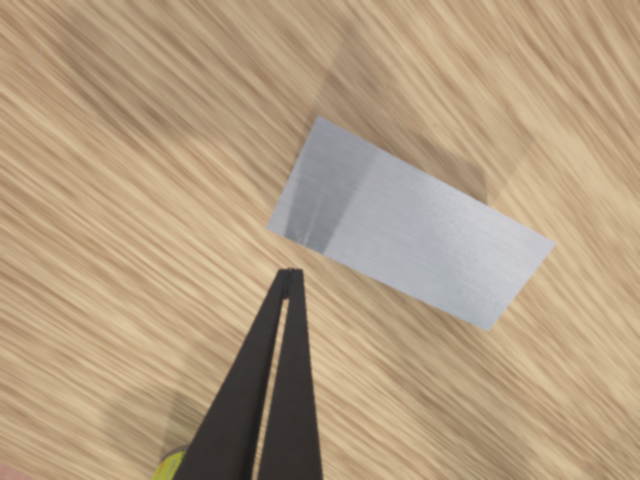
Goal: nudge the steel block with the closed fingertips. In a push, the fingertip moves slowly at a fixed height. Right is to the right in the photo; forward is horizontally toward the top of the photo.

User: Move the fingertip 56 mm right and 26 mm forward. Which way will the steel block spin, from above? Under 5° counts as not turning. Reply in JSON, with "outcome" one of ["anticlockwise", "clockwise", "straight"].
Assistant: {"outcome": "clockwise"}

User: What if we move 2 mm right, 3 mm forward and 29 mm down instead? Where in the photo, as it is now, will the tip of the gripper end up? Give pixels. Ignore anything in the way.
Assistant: [299, 243]

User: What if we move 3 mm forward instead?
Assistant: [290, 266]

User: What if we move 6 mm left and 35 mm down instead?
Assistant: [284, 244]

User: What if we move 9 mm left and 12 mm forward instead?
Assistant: [268, 243]

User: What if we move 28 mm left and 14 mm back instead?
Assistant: [226, 302]
